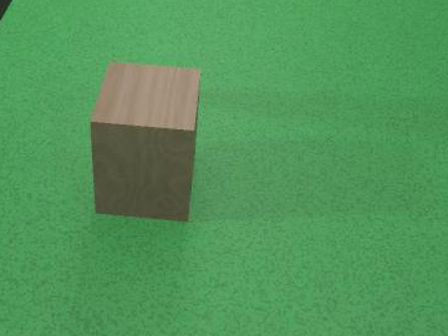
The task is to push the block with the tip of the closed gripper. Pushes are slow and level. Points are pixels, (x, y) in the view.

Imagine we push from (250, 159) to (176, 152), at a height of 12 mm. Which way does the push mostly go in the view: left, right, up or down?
left

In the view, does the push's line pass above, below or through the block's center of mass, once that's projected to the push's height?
Above it

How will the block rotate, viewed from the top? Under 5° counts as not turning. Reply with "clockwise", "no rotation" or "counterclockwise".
counterclockwise
